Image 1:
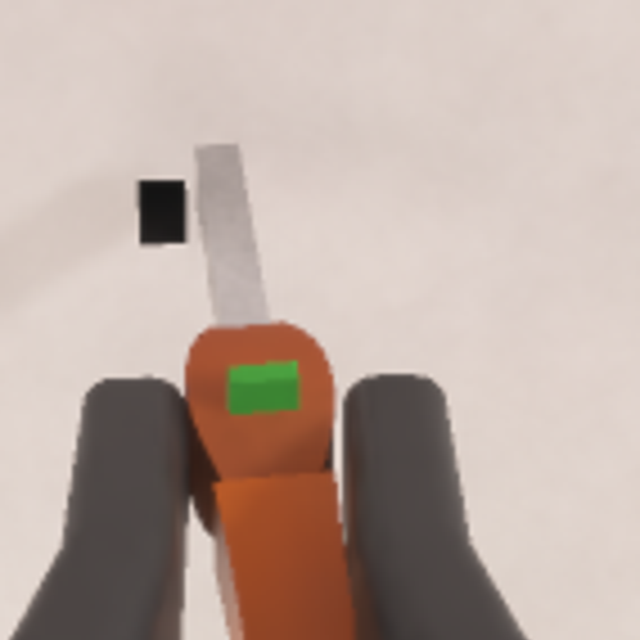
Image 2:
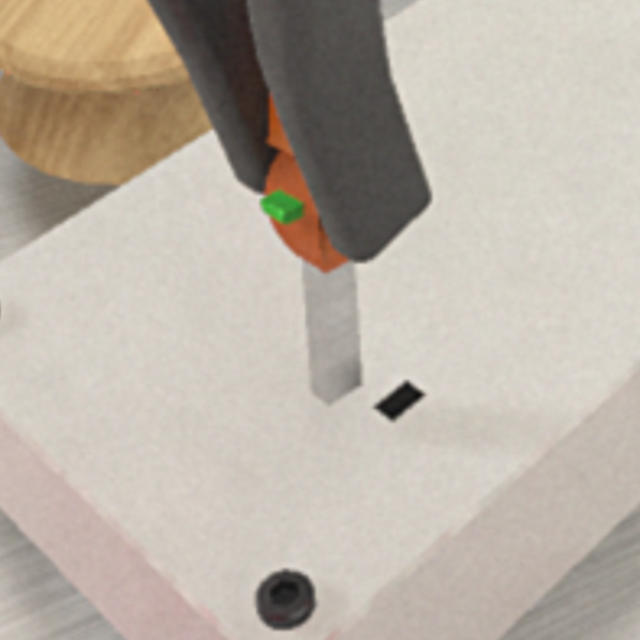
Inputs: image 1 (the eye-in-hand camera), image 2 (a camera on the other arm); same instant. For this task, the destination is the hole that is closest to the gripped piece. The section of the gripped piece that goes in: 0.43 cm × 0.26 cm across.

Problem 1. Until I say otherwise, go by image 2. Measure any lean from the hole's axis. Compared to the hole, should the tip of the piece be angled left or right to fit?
Right.
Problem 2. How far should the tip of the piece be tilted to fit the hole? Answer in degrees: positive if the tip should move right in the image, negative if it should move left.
+3°
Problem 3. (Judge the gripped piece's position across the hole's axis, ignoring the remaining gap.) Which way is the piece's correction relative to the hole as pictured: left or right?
Right
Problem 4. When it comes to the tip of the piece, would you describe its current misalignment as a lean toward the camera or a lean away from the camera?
Toward
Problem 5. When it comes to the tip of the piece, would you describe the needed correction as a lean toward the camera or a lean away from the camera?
Away
